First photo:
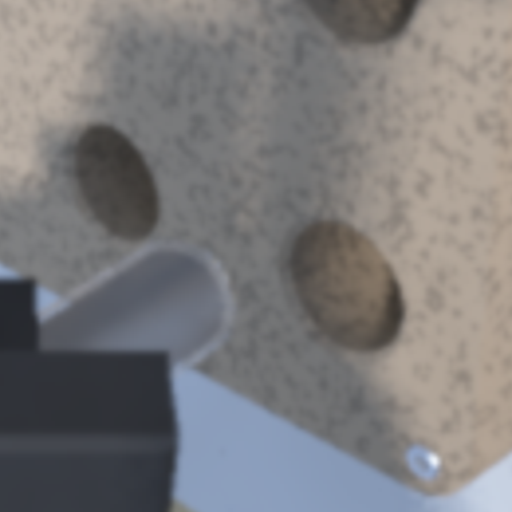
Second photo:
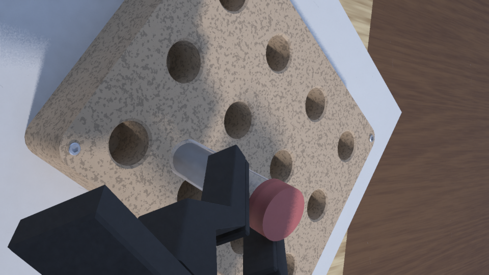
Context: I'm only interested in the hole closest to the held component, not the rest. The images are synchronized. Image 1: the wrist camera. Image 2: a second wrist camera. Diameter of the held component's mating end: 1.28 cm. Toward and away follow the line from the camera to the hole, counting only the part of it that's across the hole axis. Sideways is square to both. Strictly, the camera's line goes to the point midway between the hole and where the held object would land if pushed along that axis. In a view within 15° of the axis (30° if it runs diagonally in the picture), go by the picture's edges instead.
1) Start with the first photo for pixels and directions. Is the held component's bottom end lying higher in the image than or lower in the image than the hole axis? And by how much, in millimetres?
higher, 8 mm
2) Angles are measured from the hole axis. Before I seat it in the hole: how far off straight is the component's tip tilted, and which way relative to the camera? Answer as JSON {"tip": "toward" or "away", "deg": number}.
{"tip": "away", "deg": 10}
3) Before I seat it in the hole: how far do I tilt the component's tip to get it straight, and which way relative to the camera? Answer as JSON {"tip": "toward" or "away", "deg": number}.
{"tip": "toward", "deg": 10}
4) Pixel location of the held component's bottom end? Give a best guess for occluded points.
(188, 291)
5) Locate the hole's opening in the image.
(339, 290)
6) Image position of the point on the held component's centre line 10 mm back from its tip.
(130, 330)
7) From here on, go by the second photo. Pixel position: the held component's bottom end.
(184, 156)
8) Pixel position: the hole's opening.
(130, 143)
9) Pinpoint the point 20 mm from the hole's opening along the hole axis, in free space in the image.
(163, 151)
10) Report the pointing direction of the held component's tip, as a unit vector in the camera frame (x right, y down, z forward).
[-0.64, -0.29, 0.71]
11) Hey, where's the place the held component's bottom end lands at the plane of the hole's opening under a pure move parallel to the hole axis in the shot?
(150, 148)
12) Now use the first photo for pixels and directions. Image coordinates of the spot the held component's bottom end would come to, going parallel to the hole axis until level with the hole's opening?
(318, 220)
